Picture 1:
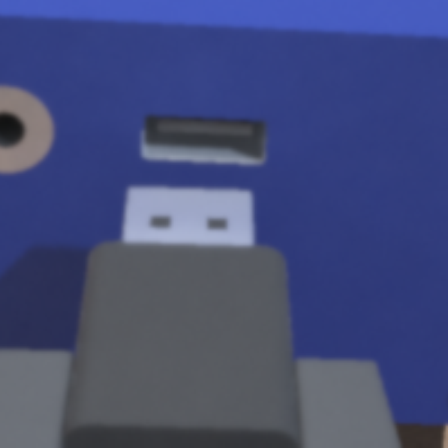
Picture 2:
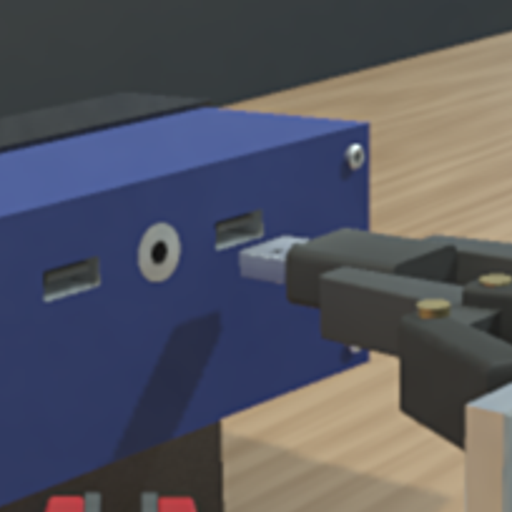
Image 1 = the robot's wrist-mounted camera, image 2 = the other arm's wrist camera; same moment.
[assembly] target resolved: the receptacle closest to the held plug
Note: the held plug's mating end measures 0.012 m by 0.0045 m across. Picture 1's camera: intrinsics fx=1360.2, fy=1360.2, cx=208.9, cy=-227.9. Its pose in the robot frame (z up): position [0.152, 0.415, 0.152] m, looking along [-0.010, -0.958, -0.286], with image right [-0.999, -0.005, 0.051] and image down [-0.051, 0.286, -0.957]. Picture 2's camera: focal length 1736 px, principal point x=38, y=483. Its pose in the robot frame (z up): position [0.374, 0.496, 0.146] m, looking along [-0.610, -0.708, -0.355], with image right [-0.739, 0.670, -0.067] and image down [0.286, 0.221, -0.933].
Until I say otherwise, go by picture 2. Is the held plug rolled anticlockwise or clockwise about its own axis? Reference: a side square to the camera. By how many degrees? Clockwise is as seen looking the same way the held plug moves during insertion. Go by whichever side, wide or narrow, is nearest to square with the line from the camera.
19° anticlockwise
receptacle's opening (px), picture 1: x=204, y=139
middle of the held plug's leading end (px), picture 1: x=189, y=207
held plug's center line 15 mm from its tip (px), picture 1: x=185, y=309
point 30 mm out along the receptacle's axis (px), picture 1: x=201, y=343
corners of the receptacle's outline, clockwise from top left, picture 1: x=144, y=114, x=267, y=120, x=264, y=163, x=142, y=157
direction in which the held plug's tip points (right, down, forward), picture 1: [0.01, -0.29, 0.96]
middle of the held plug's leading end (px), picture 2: x=262, y=256
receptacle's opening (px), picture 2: x=239, y=229
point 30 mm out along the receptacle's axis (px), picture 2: x=377, y=250
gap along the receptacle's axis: 6.2 mm
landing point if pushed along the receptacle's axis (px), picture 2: x=235, y=251
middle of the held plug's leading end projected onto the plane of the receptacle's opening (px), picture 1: x=190, y=171
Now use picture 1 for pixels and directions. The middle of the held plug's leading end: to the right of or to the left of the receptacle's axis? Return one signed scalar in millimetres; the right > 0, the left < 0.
-1.4
